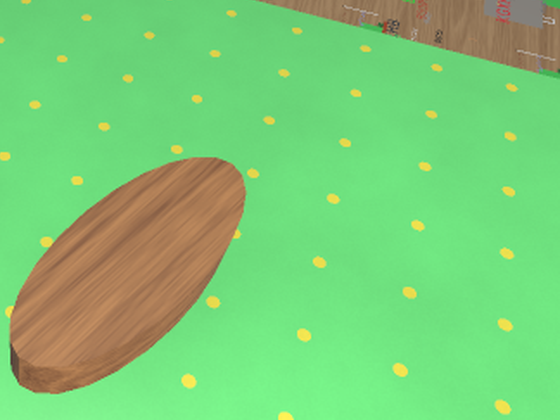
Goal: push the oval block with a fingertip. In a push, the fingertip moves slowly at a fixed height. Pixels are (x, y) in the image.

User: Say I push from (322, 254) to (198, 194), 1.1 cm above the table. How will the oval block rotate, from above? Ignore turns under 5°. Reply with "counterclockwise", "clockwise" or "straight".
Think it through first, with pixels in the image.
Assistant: In the image, it goes mostly left.
The center of mass is at (130, 268).
The push's line passes above the center of mass.
Pushing left, above the center of mass, turns it counterclockwise.
Answer: counterclockwise
